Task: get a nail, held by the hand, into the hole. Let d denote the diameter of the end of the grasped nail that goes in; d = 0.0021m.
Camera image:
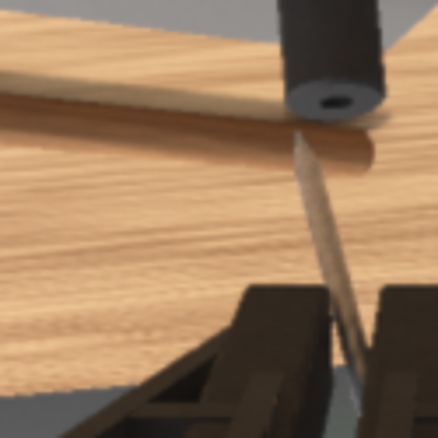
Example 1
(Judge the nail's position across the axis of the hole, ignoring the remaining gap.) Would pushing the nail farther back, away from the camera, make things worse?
No
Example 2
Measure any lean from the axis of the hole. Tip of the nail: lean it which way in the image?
Right
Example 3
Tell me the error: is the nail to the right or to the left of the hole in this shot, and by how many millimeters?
To the left, 3.3 millimeters
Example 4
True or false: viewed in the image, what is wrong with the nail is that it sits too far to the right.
False
